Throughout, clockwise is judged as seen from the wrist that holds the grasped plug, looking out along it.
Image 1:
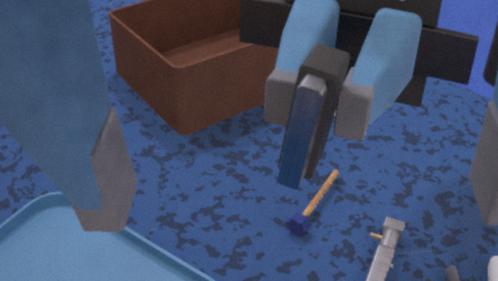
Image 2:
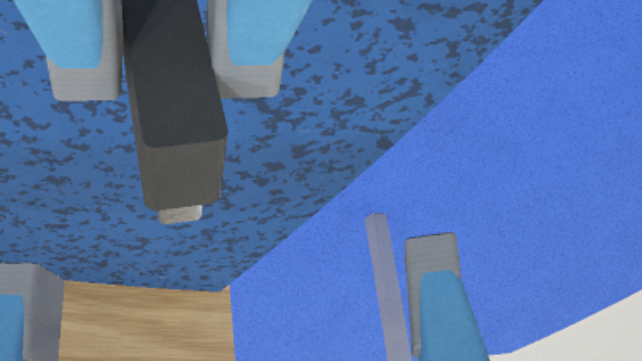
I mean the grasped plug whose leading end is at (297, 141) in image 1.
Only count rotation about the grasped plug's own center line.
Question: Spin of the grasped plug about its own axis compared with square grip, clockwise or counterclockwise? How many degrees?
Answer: counterclockwise, 8 degrees

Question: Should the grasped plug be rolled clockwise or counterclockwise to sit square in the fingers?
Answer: clockwise

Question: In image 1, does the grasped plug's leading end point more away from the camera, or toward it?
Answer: toward
